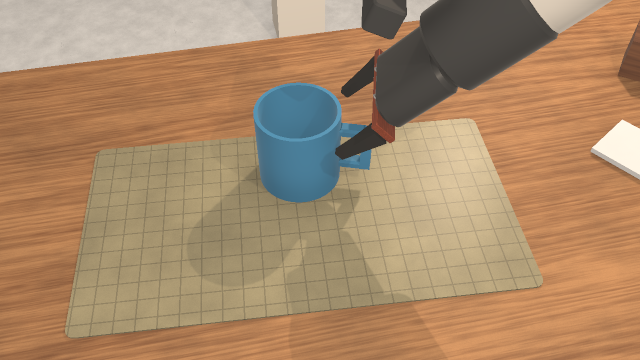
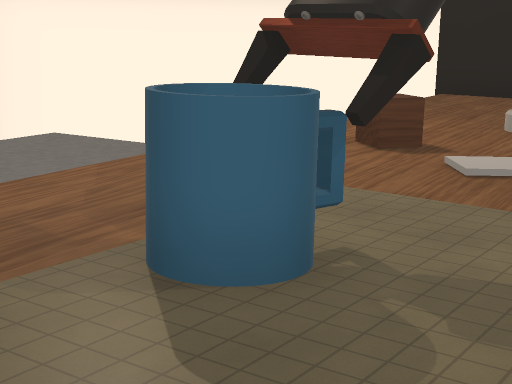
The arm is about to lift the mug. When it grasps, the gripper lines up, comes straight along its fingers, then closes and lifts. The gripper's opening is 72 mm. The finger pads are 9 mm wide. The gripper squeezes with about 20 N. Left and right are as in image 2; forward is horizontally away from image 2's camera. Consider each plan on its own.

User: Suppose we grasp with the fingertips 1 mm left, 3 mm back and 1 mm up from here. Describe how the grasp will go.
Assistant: It slips out of the fingers as they lift.

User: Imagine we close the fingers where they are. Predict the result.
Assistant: It's held firmly, and lifts cleanly.

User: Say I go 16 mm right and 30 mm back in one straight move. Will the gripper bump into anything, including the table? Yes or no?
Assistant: Yes

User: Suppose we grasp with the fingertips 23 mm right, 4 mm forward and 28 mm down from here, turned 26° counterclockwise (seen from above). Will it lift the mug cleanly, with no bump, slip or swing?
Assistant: Yes.

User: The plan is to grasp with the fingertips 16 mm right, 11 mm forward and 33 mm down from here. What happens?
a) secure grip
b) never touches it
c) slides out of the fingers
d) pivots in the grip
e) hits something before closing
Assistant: a

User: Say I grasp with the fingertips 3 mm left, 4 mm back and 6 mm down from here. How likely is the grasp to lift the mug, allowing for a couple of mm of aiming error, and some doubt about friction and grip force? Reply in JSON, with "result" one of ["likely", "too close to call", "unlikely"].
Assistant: {"result": "likely"}

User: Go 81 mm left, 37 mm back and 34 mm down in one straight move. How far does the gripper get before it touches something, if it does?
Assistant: About 15 mm

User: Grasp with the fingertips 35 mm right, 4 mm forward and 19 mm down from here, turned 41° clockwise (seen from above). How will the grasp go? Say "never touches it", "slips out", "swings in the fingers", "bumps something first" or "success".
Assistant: never touches it

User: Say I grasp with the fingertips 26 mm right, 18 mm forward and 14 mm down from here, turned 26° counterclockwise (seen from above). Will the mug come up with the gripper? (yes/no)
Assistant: no

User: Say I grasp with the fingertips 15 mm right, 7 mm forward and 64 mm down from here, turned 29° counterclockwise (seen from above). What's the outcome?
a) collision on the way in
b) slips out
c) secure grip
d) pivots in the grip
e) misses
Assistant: a

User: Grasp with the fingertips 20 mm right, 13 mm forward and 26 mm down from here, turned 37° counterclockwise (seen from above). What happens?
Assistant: It's held firmly, and lifts cleanly.

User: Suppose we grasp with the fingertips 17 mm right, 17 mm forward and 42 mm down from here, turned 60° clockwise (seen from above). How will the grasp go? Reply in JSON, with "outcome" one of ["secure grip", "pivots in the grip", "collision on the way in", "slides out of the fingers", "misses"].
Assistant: {"outcome": "collision on the way in"}
